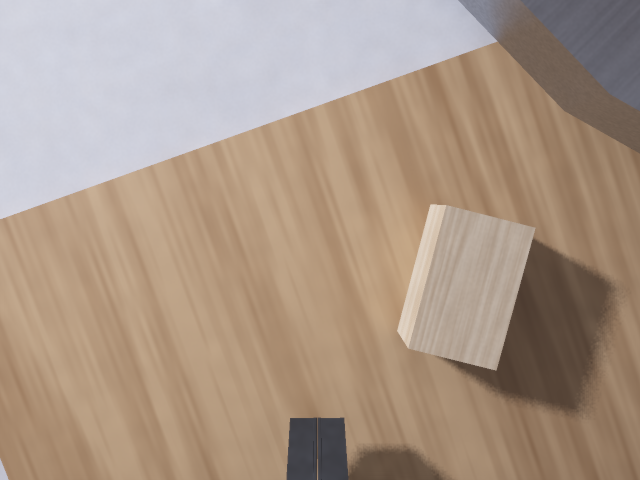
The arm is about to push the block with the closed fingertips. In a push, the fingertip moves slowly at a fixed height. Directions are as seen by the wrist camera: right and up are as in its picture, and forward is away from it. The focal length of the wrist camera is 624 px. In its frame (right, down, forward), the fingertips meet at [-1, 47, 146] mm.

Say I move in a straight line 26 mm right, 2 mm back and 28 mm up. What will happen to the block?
It slides along with almost no turn.
